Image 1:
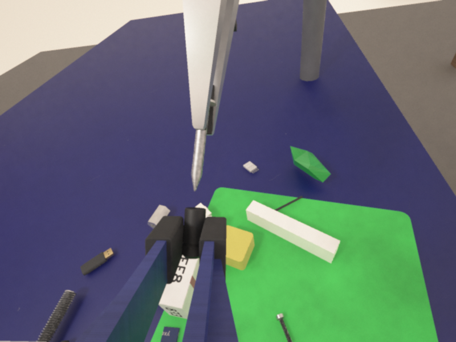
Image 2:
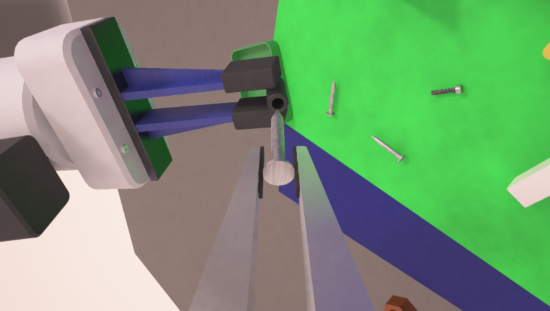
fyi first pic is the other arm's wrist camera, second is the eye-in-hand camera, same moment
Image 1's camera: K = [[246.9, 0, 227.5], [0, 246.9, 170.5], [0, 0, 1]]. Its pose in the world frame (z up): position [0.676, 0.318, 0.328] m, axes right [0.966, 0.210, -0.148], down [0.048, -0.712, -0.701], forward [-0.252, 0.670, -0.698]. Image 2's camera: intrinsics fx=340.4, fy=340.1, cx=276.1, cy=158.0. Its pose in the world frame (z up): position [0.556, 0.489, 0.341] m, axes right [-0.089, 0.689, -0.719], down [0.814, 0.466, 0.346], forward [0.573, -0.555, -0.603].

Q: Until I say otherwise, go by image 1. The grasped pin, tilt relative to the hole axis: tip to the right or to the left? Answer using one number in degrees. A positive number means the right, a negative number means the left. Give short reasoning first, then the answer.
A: Tip at (194, 191)
30 mm back along its center line: (201, 131)
If it were straight, that would be at (198, 131)
The difference has a component of 2.5 px to the right
At about 2.0 px/mm, that's 2.5 / 2.0 = 1.2 mm
Its tail end leans asin(1.2 / 30) = 2° that way, so its tip points to the left
Final answer: -2
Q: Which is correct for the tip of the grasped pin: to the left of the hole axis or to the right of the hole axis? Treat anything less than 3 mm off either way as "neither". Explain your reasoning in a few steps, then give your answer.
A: Tip at (194, 191), hole at (195, 208)
Gap along the axis ≈ 8.6 mm
Pushed straight in, it lands at (193, 208)
Its miss has a component of 2.1 px to the left
Scale that way ≈ 2.01 px/mm
Offset = 2.1 / 2.01 = 1.0 mm
Final answer: neither
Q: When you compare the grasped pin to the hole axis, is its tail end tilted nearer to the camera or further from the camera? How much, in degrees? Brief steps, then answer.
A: If it were straight, the grasped pin would be seen about 88° from end-on
It's seen about 85° from end-on
Its tail end leans 88 - 85 = 3° nearer to the camera, so its tip points further from the camera
Final answer: Nearer, 3°
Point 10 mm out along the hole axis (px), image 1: (197, 188)
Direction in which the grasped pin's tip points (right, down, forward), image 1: [-0.11, 0.99, 0.00]
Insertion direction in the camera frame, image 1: [-0.06, 1.00, -0.05]
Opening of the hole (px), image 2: (277, 103)
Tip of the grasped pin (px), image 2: (277, 110)
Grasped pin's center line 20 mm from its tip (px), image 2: (277, 134)
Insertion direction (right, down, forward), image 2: [-0.06, -0.58, 0.81]
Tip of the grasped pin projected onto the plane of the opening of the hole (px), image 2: (276, 102)
